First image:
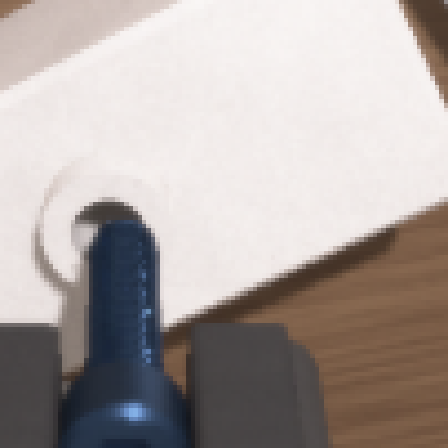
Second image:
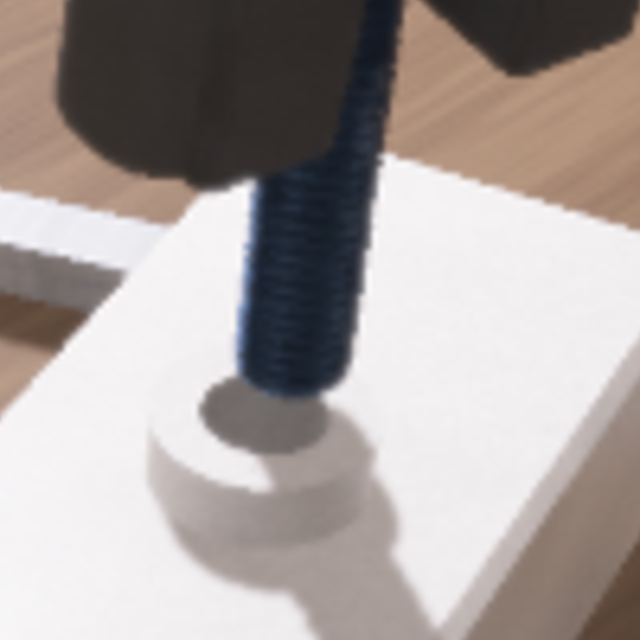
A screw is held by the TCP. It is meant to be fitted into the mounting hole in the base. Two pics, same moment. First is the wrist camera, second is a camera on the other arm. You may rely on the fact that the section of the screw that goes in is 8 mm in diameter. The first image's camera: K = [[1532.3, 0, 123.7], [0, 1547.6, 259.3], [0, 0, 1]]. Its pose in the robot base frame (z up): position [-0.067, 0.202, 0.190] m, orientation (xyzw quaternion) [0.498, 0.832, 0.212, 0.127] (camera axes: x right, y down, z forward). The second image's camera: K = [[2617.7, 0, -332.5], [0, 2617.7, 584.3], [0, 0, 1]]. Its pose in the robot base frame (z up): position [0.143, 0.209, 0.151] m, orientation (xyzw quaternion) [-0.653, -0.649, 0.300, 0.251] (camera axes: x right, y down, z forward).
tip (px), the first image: (124, 248)
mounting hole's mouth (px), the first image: (108, 233)
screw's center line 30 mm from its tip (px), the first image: (124, 396)
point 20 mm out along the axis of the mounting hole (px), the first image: (106, 324)
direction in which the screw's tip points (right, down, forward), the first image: [0.00, -0.48, 0.88]
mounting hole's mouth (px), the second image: (264, 413)
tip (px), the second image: (291, 364)
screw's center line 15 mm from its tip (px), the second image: (315, 180)
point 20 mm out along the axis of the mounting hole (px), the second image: (293, 169)
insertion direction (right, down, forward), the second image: [0.07, 0.72, 0.69]
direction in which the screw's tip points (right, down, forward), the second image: [0.07, 0.72, 0.69]
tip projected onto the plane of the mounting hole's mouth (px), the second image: (286, 404)
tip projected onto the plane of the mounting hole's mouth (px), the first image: (124, 234)
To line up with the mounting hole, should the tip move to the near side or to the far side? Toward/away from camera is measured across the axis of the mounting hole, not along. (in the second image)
near side
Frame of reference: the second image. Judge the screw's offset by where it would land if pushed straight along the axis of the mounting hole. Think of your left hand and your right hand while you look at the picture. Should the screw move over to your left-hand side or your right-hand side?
It should move over to the left-hand side.
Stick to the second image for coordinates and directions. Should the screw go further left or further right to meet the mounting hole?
left
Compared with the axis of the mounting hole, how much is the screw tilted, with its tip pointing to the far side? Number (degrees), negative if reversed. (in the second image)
0
